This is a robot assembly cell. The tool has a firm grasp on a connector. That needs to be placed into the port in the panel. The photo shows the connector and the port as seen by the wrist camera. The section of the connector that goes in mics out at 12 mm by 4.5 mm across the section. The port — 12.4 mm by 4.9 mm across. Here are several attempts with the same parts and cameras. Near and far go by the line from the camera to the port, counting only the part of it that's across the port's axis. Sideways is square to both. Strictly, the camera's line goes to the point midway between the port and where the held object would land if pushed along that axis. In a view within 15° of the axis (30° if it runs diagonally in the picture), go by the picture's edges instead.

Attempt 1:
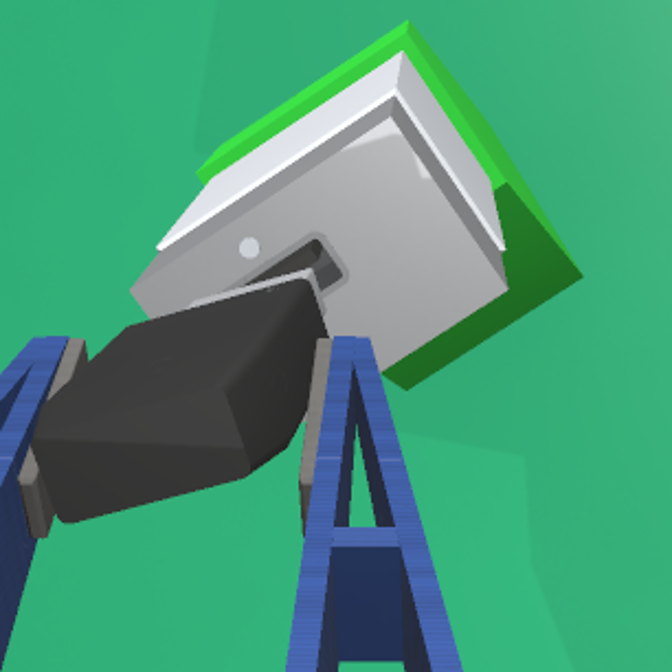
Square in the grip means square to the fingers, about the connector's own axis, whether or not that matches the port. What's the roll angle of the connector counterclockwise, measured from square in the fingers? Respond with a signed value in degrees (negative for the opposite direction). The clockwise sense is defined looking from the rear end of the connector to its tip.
+17
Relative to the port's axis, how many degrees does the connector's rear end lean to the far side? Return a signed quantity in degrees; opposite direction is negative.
+3
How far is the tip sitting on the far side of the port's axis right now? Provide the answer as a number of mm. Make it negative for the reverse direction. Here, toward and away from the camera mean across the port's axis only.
-1
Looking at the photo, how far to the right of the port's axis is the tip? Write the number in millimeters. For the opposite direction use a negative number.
-1
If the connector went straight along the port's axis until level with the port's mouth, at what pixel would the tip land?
(271, 278)

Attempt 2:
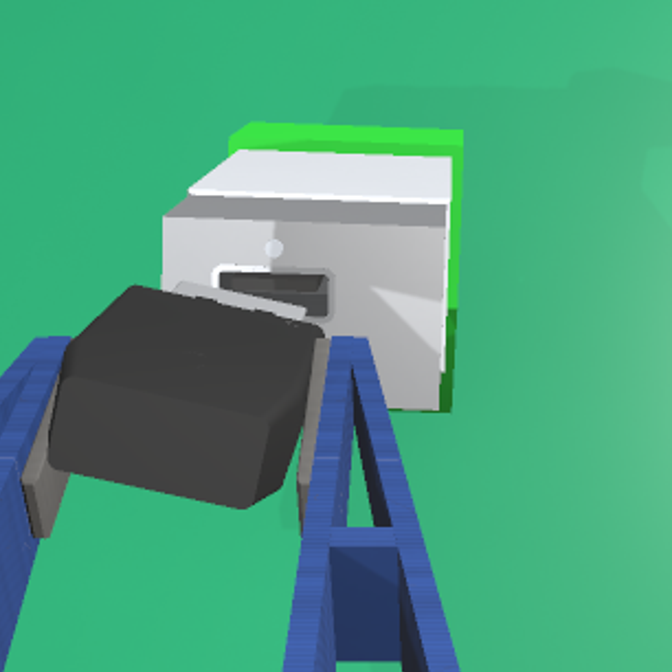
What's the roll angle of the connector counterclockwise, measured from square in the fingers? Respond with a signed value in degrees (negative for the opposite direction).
-13
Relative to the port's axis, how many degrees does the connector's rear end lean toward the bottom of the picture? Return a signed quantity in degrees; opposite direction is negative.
0
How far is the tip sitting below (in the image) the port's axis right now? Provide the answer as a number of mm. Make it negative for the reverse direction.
-4
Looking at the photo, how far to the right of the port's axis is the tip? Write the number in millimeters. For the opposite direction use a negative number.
0
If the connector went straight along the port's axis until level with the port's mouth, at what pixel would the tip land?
(275, 260)

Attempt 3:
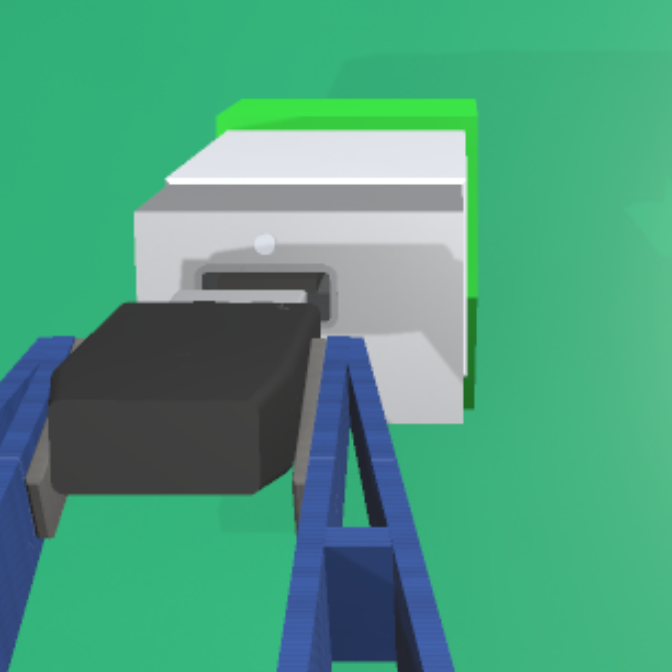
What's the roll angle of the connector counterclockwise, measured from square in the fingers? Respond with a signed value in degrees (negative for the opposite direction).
0
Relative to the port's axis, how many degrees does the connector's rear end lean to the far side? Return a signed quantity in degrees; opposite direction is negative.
0
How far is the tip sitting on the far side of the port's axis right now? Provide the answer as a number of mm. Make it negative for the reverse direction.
+1
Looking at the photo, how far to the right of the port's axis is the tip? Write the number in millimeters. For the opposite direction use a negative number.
-1
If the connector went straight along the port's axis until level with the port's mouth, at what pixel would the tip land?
(251, 299)
